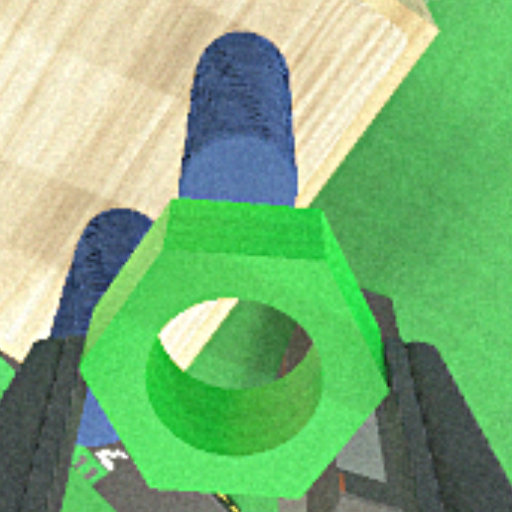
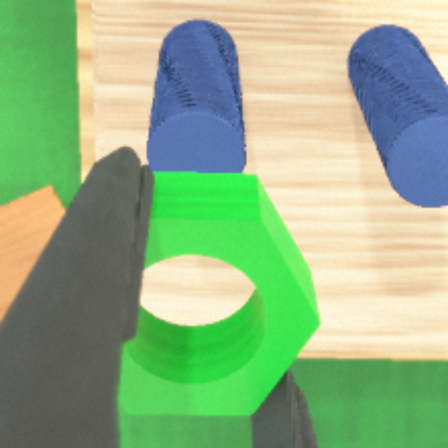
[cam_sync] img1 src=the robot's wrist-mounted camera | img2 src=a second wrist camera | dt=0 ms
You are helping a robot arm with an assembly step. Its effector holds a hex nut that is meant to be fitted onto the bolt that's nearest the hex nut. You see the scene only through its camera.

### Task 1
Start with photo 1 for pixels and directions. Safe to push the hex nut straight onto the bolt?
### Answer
Yes. It's lined up and straight, so push it straight on.

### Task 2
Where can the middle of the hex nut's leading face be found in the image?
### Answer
(237, 317)

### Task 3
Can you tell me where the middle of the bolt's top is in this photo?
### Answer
(238, 191)

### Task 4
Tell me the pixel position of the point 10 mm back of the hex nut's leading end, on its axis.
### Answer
(235, 362)

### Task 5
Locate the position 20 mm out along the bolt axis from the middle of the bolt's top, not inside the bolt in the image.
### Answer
(236, 251)

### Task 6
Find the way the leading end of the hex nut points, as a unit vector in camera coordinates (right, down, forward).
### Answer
[0.01, -0.44, 0.90]

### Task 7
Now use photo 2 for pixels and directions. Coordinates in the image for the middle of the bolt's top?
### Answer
(196, 158)

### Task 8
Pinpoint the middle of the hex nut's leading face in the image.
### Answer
(192, 266)

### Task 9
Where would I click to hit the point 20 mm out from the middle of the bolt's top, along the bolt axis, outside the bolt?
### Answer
(195, 211)

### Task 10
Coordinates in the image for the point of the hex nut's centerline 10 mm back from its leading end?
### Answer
(192, 306)

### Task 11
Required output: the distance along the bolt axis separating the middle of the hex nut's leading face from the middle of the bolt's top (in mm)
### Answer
38 mm

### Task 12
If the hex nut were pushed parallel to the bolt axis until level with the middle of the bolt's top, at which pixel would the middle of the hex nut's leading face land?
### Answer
(194, 156)

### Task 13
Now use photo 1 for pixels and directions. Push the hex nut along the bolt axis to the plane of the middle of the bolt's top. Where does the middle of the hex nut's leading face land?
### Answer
(240, 191)
